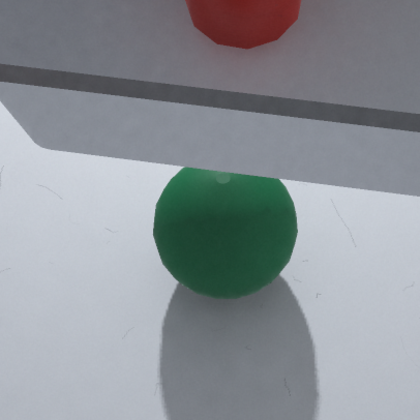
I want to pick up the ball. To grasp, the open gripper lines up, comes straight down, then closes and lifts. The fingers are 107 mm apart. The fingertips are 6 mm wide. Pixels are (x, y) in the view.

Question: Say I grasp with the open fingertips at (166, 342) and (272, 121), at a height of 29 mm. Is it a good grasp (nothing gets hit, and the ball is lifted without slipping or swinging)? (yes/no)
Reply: yes
